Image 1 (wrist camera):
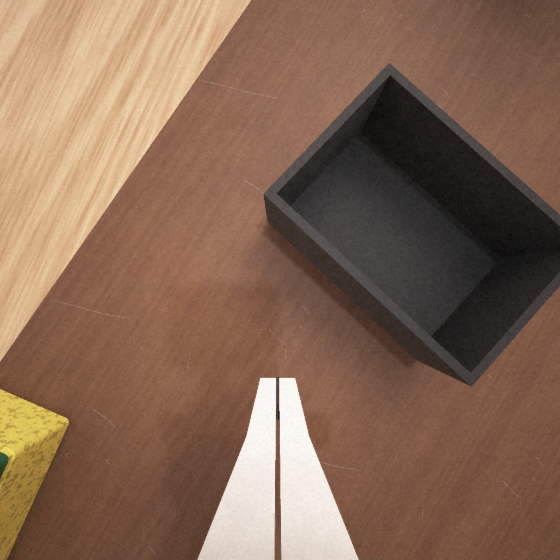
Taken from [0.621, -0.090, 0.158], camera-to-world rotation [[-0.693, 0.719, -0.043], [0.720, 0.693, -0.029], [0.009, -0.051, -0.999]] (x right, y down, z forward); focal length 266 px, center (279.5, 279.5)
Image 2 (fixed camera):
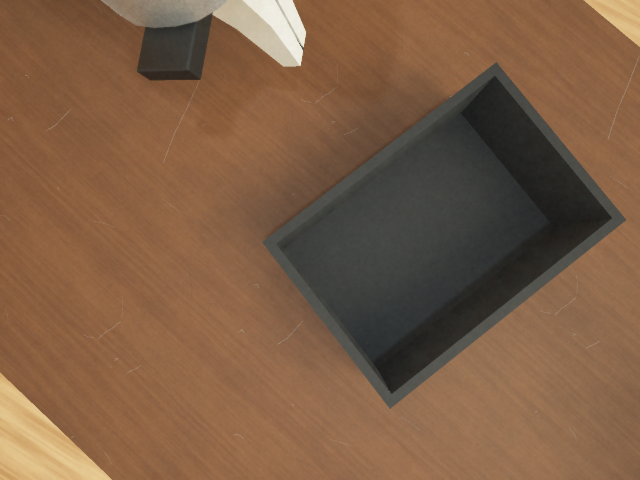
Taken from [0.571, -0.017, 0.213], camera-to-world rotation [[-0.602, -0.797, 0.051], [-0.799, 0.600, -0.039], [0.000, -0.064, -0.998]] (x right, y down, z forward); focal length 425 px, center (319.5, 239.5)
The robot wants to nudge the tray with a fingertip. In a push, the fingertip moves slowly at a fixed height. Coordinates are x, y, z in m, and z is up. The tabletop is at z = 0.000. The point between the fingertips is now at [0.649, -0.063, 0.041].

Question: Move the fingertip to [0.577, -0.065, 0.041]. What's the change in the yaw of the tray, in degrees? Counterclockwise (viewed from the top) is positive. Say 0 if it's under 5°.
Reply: 0

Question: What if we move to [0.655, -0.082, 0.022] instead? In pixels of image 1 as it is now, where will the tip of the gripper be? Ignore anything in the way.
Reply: [242, 353]

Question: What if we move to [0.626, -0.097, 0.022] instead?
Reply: [261, 290]
